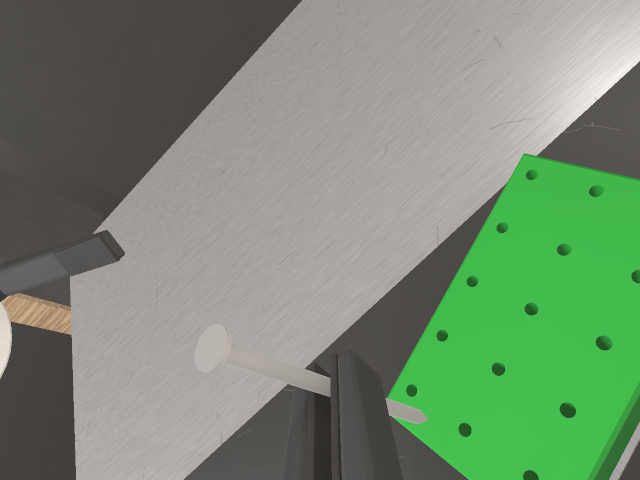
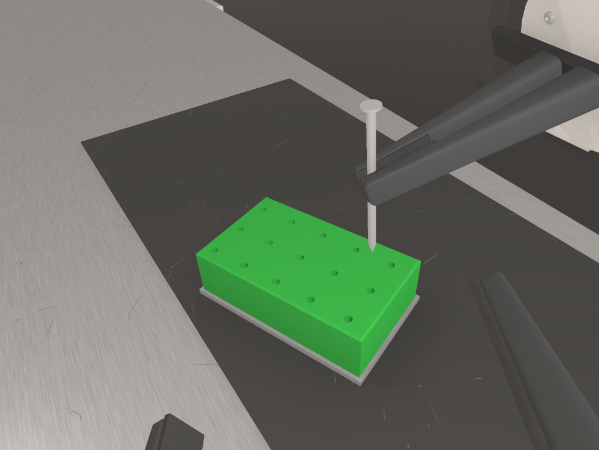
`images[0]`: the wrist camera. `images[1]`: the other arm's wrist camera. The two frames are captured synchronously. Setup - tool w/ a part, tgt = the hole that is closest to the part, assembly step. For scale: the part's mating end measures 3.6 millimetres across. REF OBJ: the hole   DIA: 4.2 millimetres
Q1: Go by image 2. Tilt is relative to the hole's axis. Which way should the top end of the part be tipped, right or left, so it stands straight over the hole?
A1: It should be tipped right.
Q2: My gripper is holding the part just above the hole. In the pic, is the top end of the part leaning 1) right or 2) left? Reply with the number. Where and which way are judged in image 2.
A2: 2
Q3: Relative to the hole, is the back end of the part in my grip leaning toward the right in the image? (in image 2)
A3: No
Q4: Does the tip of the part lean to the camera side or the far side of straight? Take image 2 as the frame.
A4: It leans to the far side, by 3.1°.
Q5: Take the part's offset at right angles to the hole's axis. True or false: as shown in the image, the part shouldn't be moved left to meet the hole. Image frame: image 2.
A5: True
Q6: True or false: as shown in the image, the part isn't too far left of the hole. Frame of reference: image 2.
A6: False
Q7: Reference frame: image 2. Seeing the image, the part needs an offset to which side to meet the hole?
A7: The right
